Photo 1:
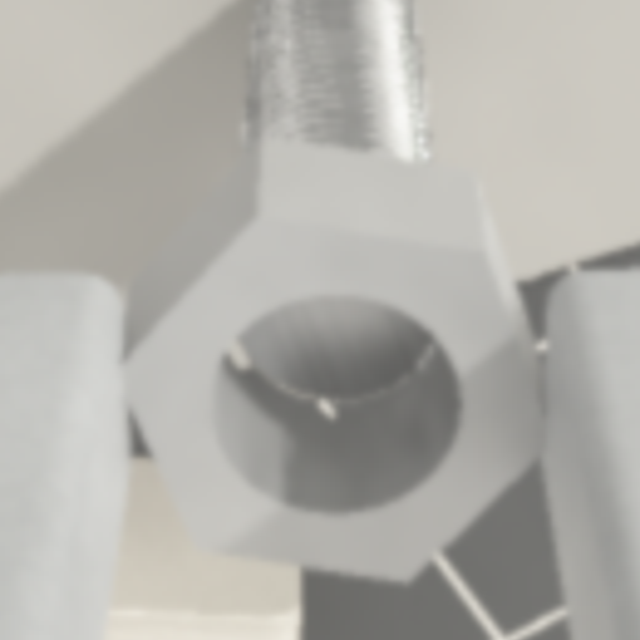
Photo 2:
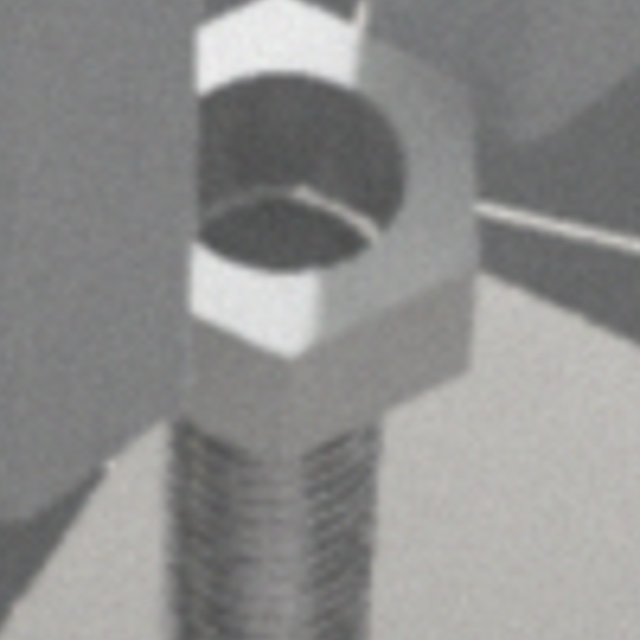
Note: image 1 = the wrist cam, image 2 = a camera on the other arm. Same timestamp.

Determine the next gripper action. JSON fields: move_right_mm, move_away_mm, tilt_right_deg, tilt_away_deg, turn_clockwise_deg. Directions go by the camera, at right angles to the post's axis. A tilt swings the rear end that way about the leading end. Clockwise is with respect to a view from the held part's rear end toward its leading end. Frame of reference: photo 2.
{"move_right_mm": 0.1, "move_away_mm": 0.1, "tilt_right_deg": 0, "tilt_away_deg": 0, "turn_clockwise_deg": 0}
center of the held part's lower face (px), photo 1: (335, 313)
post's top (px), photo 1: (338, 311)
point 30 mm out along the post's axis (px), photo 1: (341, 635)
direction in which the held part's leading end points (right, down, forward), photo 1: [-0.01, -0.49, 0.87]
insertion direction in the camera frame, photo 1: [-0.01, -0.48, 0.87]
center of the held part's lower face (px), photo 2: (277, 285)
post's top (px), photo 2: (279, 285)
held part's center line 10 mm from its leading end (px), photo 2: (282, 173)
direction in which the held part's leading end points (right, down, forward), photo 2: [-0.04, 0.61, 0.79]
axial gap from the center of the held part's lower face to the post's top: 0.2 mm
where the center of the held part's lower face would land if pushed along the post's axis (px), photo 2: (277, 287)
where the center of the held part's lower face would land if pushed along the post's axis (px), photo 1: (335, 312)
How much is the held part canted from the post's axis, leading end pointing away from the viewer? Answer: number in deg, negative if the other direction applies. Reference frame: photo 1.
0
